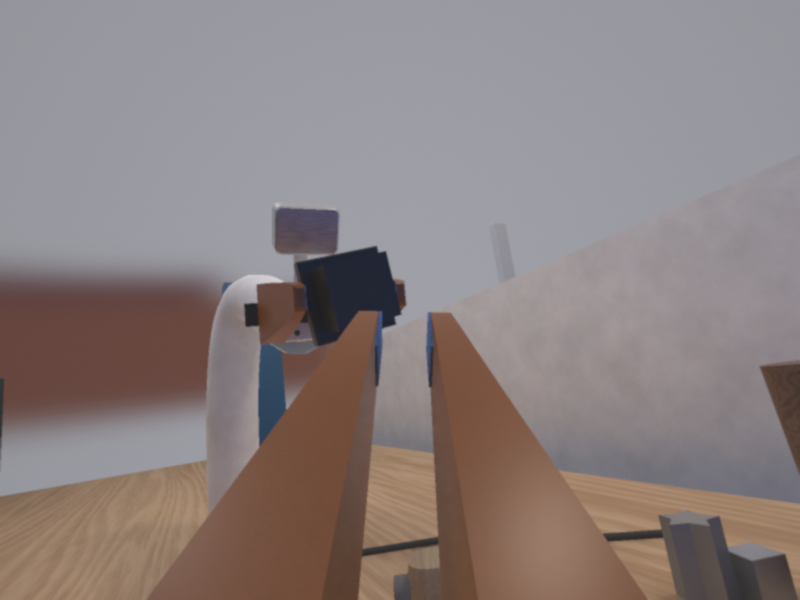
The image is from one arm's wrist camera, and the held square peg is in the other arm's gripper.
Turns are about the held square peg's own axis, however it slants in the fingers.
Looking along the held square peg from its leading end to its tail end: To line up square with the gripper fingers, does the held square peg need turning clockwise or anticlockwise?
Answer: Clockwise

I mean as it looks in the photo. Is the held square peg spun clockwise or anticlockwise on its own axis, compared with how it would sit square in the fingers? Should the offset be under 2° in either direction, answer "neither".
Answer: Anticlockwise
